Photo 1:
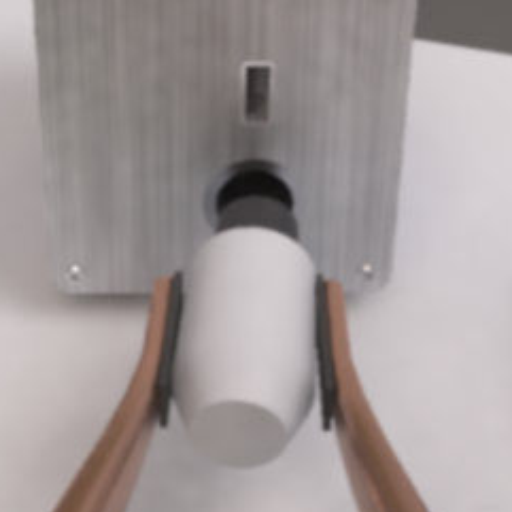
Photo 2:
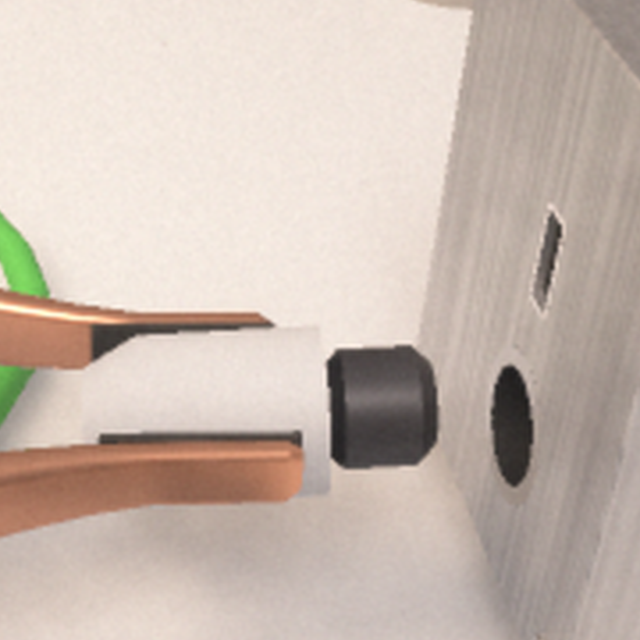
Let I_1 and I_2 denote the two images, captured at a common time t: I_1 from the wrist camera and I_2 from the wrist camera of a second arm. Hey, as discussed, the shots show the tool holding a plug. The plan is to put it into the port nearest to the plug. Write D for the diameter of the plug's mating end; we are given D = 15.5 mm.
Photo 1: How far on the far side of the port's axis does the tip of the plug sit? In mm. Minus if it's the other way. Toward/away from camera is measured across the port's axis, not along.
-4
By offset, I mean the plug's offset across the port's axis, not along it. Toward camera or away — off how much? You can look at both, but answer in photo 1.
4 mm toward the camera.
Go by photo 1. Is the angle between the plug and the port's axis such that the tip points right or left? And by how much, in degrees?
right, 5.9 degrees
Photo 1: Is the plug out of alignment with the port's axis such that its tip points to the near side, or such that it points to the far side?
near side
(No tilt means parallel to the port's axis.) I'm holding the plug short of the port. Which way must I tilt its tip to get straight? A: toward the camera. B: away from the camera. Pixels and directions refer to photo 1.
B
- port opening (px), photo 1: (254, 203)
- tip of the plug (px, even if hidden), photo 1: (258, 221)
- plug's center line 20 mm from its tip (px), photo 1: (250, 303)
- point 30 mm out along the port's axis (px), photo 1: (259, 308)
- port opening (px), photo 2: (511, 425)
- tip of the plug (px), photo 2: (431, 404)
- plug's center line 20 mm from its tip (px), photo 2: (275, 413)
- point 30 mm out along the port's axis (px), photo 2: (286, 434)
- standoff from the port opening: 12 mm
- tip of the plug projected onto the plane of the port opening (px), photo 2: (517, 400)
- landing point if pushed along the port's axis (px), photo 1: (256, 186)
